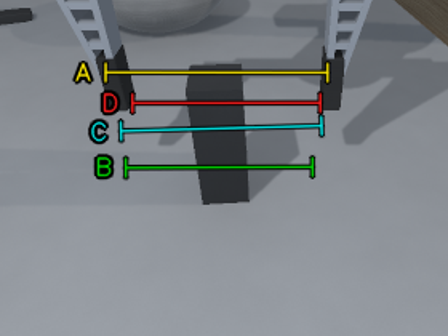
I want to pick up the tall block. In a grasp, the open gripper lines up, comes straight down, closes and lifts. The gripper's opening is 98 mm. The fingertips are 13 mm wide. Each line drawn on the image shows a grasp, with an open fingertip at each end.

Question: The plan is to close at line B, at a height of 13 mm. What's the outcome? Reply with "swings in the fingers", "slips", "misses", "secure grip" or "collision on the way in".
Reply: secure grip
